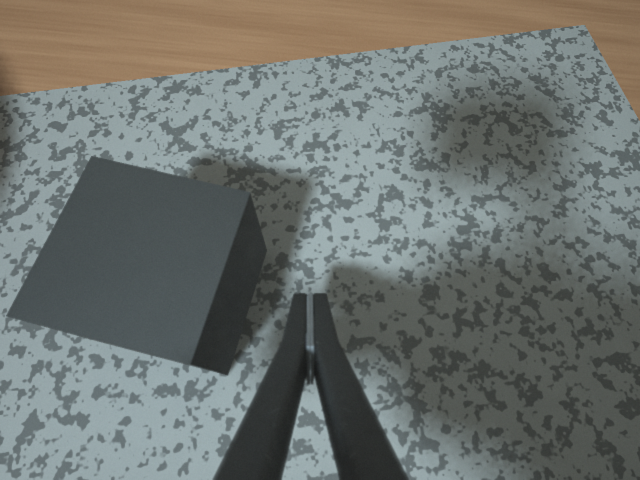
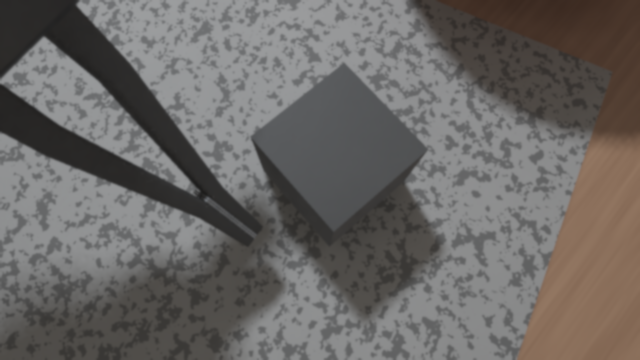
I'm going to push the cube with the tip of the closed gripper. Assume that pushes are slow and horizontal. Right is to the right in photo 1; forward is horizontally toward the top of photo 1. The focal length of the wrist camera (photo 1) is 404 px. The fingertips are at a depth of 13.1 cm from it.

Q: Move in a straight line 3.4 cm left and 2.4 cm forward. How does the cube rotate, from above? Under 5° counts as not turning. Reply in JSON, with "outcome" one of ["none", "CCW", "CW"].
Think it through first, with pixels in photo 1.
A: The push goes from (310, 309) to (210, 240).
In photo 1, it goes mostly left.
The center of mass is at (166, 275). Projected to the push's height, it's at (162, 272).
The push's line passes above the center of mass.
Pushing left, above the center of mass, turns it counterclockwise.
Answer: {"outcome": "CCW"}
